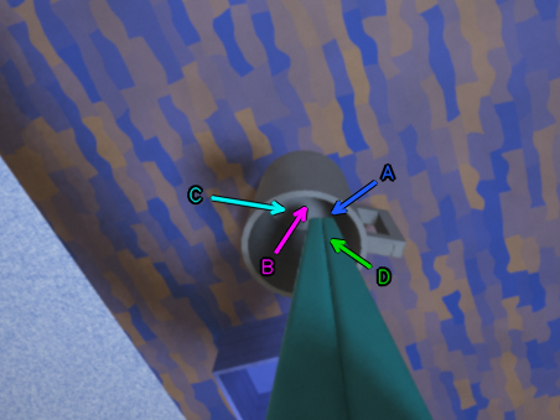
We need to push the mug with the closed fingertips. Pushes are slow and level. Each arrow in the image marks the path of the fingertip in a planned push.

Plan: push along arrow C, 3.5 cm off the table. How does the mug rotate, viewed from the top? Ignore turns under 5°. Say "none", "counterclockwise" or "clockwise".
none
